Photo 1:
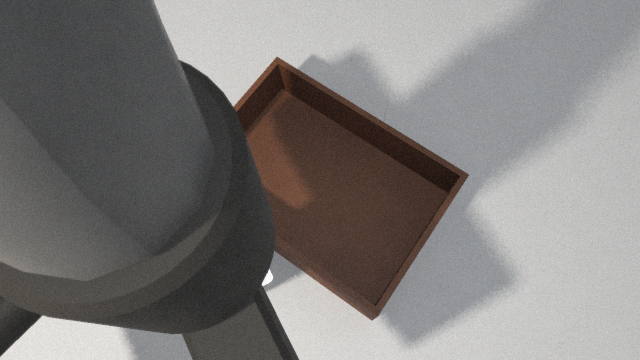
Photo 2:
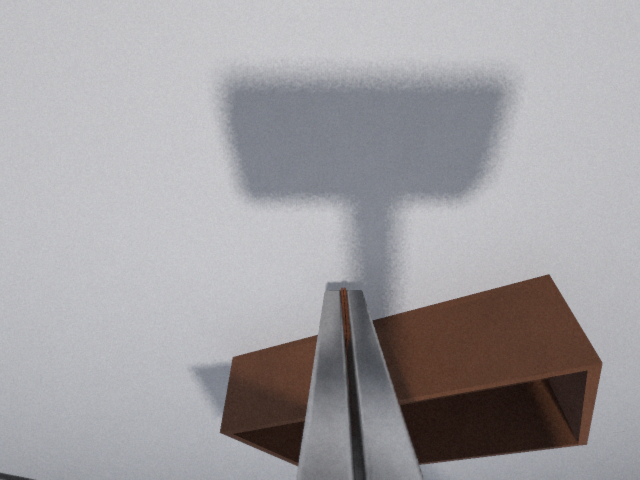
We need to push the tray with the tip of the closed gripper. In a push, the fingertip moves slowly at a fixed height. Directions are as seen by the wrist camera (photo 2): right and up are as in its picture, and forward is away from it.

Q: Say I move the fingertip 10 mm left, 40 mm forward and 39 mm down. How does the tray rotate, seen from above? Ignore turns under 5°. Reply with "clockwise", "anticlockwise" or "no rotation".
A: anticlockwise

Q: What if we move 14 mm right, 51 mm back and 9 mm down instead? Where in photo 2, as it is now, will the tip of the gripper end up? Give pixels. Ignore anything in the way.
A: (418, 377)

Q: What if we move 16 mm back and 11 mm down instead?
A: (345, 341)

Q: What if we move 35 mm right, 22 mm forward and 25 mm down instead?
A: (418, 348)
